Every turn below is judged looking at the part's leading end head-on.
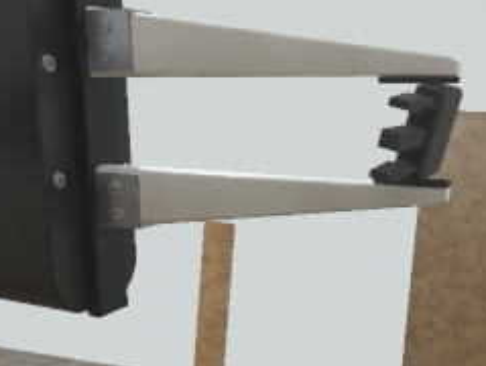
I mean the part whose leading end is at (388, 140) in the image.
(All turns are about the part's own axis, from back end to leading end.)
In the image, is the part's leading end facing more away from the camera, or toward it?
toward
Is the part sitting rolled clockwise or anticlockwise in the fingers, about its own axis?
clockwise
